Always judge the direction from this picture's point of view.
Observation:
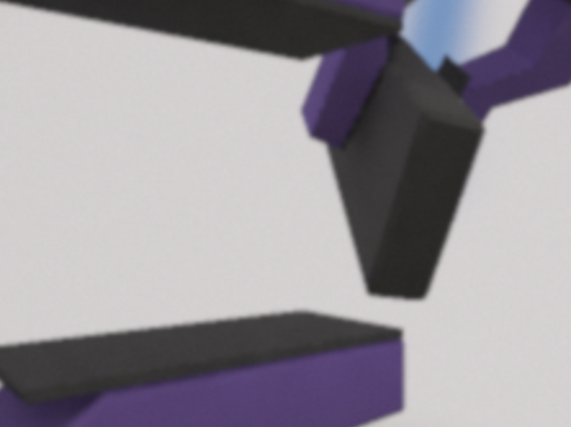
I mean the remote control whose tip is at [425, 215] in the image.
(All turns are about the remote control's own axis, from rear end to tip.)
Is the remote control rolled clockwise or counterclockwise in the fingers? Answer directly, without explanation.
Counterclockwise
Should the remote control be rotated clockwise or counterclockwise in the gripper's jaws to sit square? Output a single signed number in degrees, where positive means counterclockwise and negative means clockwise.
-11
